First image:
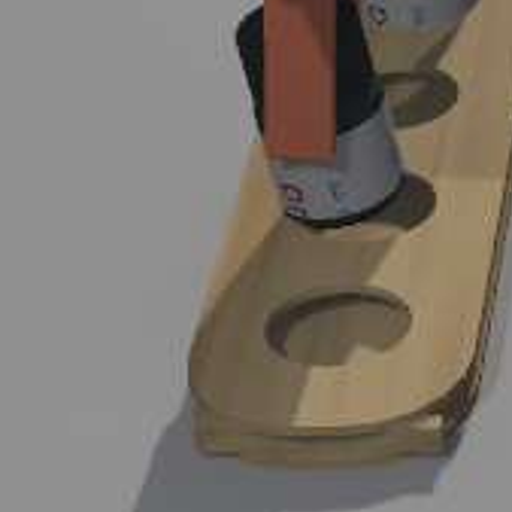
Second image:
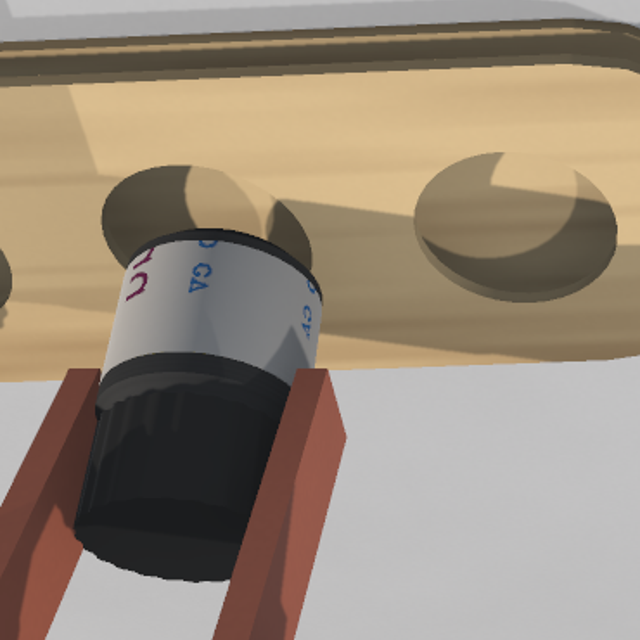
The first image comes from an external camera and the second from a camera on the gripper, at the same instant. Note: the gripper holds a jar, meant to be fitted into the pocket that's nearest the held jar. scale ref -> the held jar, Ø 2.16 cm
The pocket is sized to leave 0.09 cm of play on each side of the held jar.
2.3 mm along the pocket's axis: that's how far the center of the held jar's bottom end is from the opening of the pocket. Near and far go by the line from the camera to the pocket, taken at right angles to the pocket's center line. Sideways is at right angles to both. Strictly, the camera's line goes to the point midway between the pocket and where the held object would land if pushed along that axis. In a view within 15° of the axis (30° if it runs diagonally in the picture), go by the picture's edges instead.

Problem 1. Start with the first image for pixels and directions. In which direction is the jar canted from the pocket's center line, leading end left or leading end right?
Right

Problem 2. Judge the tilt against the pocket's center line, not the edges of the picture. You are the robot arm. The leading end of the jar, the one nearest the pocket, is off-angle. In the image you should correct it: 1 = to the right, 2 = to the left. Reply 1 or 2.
2

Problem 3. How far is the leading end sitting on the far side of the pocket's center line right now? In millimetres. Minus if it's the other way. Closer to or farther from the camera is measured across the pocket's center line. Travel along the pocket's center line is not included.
-1.3

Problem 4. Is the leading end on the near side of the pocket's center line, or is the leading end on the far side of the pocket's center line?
Near side

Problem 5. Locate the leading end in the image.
(346, 198)

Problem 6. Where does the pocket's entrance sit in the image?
(367, 204)

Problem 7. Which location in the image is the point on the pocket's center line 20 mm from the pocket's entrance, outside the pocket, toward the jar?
(355, 100)

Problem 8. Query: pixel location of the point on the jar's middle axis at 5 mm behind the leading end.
(339, 173)

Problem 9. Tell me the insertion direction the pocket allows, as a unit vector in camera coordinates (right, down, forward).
[0.07, 0.86, 0.51]

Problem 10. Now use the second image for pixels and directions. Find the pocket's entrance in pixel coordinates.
(208, 243)

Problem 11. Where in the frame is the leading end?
(228, 275)

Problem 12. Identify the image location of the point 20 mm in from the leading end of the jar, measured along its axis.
(202, 423)

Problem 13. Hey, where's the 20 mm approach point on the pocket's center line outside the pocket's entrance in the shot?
(167, 374)

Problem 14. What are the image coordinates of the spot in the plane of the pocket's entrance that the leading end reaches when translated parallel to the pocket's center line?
(233, 262)

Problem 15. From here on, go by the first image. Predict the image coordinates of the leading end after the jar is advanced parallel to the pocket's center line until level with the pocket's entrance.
(348, 210)

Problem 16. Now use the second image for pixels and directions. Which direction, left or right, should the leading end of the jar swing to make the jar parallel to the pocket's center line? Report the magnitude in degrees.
5.0° right

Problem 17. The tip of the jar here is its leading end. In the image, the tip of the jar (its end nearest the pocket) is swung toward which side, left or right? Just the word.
left

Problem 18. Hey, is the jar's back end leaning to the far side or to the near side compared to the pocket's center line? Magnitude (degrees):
6.8° to the far side

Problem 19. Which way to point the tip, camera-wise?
Away from the camera.
